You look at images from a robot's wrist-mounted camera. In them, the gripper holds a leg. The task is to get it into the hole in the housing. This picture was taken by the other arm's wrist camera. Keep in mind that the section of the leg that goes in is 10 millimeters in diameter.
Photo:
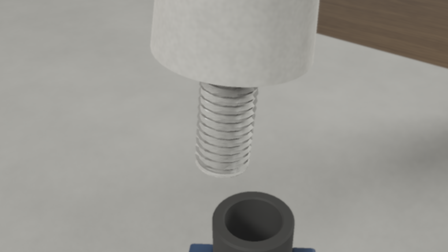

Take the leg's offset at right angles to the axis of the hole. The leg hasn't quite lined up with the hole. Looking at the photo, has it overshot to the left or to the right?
It has overshot to the left.
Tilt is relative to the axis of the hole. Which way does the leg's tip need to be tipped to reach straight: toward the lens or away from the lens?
Away from the lens, by 3.8°.
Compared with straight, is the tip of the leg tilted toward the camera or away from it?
The tip is tilted 3.8° toward the camera.
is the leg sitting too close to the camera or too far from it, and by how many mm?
too far from the camera, 2.8 mm
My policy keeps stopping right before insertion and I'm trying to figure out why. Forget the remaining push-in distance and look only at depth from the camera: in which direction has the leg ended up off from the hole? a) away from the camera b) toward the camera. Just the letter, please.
a
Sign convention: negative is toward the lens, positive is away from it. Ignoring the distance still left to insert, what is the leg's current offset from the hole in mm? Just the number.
2.8
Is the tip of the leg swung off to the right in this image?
No.
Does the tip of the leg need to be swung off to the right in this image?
Yes.
